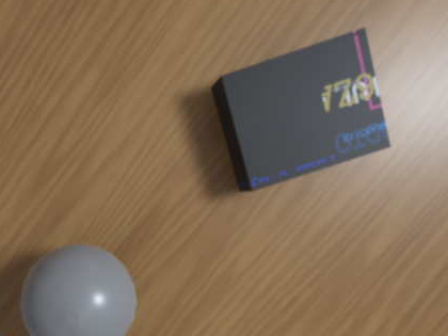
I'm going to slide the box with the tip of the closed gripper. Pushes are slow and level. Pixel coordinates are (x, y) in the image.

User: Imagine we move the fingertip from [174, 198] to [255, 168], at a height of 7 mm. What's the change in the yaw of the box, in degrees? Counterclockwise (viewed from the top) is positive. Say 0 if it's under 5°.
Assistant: 9

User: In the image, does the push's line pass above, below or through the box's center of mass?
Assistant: Below it
